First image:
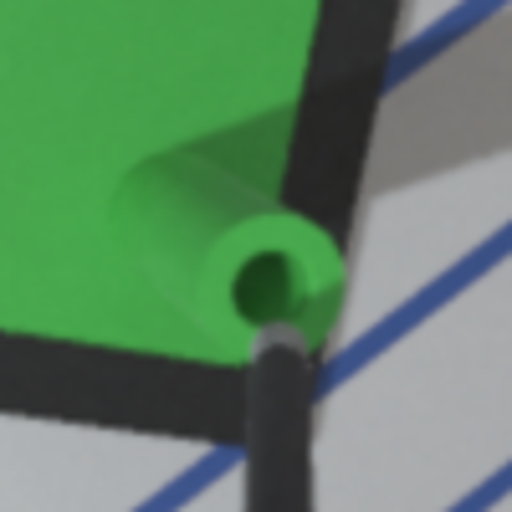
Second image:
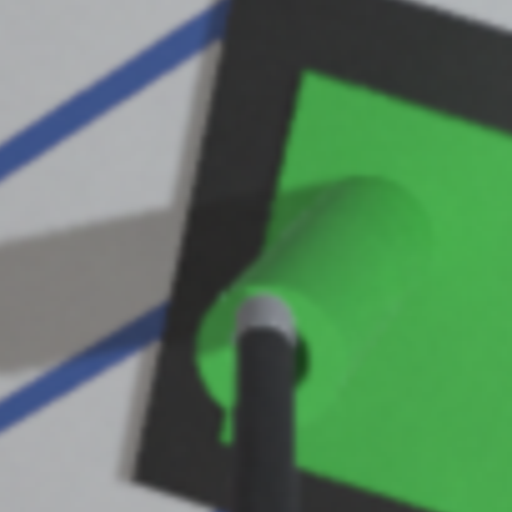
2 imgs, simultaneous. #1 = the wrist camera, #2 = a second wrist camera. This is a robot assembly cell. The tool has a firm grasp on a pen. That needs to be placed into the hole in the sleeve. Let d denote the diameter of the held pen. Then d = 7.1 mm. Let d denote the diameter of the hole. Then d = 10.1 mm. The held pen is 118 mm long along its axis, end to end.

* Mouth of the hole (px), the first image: (273, 290)
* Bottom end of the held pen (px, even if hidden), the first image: (279, 349)
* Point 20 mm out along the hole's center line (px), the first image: (319, 324)
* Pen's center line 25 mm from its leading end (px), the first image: (279, 399)
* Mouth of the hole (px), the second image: (270, 357)
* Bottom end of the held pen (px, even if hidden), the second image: (264, 318)
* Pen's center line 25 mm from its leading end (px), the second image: (263, 392)
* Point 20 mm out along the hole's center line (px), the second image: (223, 413)
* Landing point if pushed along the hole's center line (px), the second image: (273, 307)
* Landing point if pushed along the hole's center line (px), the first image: (270, 341)
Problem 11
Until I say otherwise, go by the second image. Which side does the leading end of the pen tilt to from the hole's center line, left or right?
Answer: Left
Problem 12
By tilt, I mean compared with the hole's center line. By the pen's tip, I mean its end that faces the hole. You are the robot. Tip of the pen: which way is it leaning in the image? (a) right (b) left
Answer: b
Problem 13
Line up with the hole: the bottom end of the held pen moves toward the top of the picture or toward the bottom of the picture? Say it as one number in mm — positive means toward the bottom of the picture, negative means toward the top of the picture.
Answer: 7
